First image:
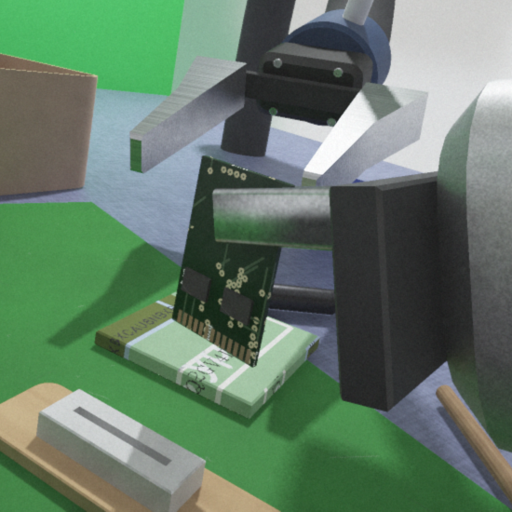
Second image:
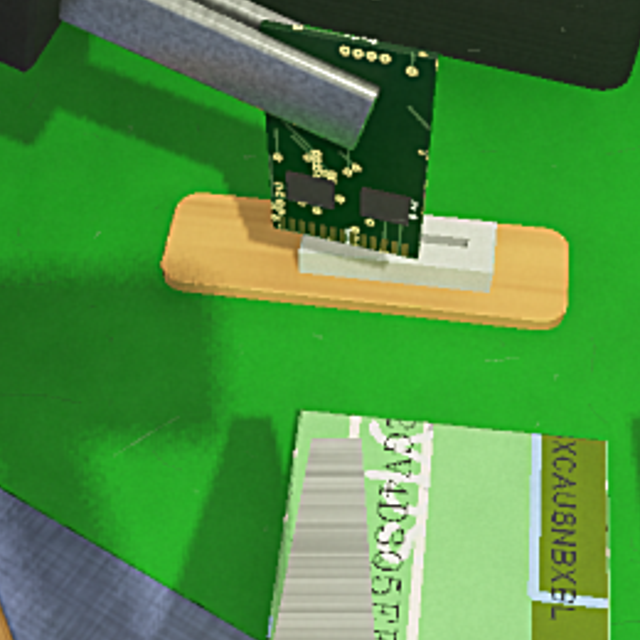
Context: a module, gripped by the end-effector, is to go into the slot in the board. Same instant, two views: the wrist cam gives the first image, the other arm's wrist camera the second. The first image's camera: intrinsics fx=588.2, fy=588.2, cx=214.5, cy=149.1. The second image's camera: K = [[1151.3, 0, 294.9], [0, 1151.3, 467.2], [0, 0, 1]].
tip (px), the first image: (211, 341)
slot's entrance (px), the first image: (120, 434)
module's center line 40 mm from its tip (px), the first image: (240, 195)
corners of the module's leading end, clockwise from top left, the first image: (171, 319), (175, 318), (256, 366), (252, 368)
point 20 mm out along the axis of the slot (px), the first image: (131, 359)
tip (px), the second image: (345, 241)
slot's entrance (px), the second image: (399, 235)
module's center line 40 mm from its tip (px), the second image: (347, 73)
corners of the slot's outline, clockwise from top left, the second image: (331, 224), (468, 238), (467, 247), (329, 233)
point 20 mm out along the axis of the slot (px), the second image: (406, 167)
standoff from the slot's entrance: 20.5 mm
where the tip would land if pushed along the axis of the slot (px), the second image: (342, 309)
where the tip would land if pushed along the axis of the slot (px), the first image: (199, 412)
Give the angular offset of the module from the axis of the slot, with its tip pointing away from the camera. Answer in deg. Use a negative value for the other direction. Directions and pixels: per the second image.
1
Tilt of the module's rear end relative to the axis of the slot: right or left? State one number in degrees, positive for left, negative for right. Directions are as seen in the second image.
1
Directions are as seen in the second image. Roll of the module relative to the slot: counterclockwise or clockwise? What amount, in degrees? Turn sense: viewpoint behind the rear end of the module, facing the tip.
clockwise, 10 deg
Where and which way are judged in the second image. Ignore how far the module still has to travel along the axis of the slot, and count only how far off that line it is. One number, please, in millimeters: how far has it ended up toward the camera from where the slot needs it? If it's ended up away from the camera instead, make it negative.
+21.1 mm
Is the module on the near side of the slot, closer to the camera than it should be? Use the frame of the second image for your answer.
Yes
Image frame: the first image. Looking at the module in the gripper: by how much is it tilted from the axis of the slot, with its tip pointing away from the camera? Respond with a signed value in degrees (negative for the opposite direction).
0
